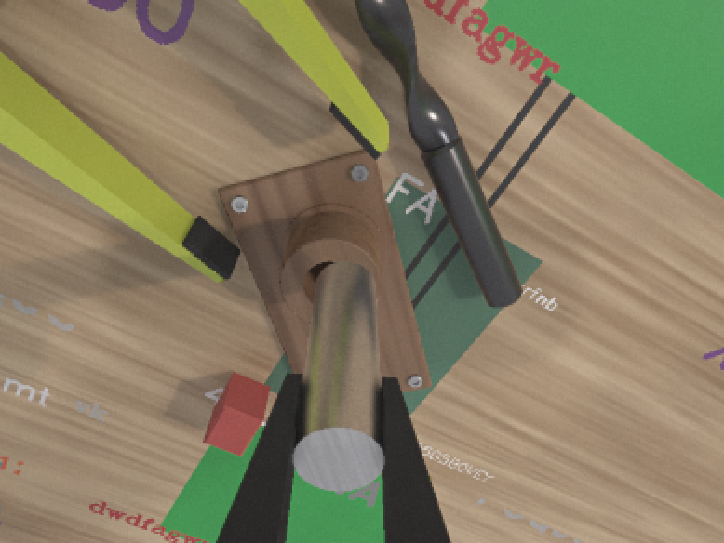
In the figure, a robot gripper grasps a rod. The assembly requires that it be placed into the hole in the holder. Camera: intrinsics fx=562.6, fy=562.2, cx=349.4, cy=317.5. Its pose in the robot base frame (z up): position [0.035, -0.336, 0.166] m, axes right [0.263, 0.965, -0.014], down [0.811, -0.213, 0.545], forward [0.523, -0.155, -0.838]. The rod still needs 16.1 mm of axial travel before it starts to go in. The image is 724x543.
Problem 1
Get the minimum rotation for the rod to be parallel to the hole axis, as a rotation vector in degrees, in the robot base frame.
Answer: [0, 0, 0]
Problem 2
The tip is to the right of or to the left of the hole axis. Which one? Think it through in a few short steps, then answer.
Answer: Tip at (345, 288), hole at (330, 286)
Gap along the axis ≈ 16.1 mm
Pushed straight in, it lands at (346, 259)
Its miss has a component of 14.6 px to the right
Scale that way ≈ 3.52 px/mm
Offset = 14.6 / 3.52 = 4.1 mm
Answer: right
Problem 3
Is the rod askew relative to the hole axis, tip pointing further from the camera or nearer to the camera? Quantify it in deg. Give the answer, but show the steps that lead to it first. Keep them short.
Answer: Tip at (345, 288)
50 mm back along its center line: (340, 425)
If it were straight, that would be at (340, 425)
The difference has a component of 0.0 px nearer to the camera
At about 4.03 px/mm, that's 0.0 / 4.03 = 0.0 mm
Its rear end leans asin(0.0 / 50) = 0° that way
Answer: 0 degrees
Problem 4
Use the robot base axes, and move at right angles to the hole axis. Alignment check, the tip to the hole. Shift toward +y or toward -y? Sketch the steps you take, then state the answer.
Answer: Move to the right ≈ -4.2 mm, along [0.33, 0.94, 0.00]
Move further from the camera ≈ 9.0 mm, along [0.94, -0.33, 0.00]
y: -4.2 × 0.94 + 9.0 × -0.33 = -6.9 mm
Answer: -y
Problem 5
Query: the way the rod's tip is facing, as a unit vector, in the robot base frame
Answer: [0.00, 0.00, -1.00]
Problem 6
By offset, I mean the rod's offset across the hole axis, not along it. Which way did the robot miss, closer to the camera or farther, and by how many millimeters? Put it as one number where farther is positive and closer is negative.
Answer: -9.0 mm
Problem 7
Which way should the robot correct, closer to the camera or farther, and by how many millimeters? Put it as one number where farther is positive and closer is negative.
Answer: +9.0 mm
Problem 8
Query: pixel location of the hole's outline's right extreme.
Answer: (357, 287)
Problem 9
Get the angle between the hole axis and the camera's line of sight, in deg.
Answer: 30 degrees
